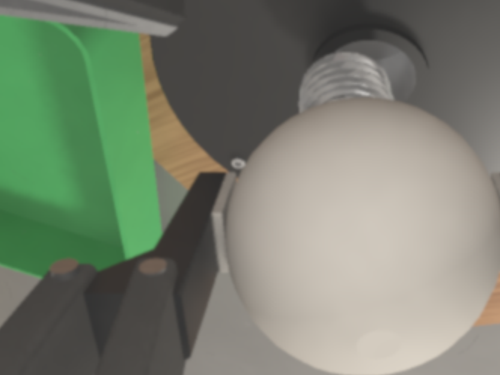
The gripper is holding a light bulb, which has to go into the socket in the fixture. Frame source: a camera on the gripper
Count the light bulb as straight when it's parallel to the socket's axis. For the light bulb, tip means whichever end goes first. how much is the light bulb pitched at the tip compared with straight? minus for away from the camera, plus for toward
-10°

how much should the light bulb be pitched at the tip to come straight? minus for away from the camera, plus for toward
+10°

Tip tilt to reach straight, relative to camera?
10° toward the camera.

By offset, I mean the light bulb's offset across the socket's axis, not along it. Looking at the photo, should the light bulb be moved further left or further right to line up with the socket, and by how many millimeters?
Further right, 7 mm

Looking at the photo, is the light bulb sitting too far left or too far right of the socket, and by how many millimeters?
Too far left, 7 mm

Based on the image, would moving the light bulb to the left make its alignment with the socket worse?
Yes

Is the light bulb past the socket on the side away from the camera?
No

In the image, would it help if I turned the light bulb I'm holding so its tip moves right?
Yes

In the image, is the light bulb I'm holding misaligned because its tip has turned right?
No
